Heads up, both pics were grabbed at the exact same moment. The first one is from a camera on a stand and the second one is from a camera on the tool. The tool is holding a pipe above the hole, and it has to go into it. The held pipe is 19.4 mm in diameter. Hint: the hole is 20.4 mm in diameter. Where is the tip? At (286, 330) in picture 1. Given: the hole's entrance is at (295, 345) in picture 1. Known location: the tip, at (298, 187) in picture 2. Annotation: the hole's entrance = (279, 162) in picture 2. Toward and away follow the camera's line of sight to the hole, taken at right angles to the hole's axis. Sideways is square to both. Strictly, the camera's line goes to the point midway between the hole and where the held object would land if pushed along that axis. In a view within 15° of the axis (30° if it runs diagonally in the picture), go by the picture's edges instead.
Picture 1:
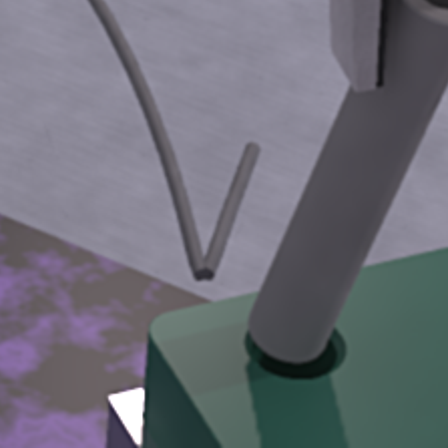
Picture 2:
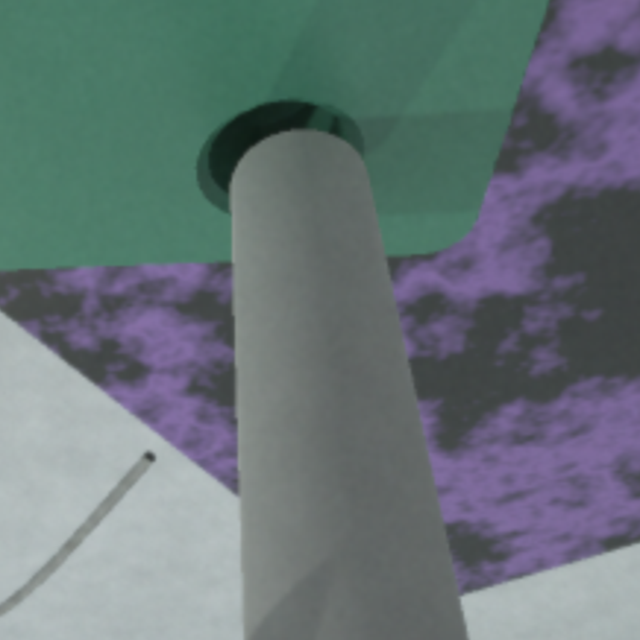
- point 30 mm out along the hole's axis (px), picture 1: (307, 247)
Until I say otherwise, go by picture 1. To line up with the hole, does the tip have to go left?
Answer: no
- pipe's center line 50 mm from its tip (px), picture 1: (351, 188)
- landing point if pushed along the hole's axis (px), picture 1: (285, 344)
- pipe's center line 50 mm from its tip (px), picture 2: (324, 405)
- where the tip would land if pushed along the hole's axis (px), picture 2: (293, 167)
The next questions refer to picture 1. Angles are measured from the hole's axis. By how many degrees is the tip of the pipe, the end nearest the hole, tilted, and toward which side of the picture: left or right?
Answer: 12° to the left
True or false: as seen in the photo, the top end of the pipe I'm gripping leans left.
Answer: False
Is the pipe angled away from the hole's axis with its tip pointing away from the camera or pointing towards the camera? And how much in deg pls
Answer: away, 7°
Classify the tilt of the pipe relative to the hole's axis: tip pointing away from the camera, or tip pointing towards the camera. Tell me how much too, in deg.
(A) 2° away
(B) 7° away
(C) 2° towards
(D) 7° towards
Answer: B
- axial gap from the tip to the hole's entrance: 5 mm
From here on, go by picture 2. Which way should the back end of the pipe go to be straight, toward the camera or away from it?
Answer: Away from the camera, by 14°.
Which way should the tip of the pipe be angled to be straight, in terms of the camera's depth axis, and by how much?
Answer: Toward the camera, 14°
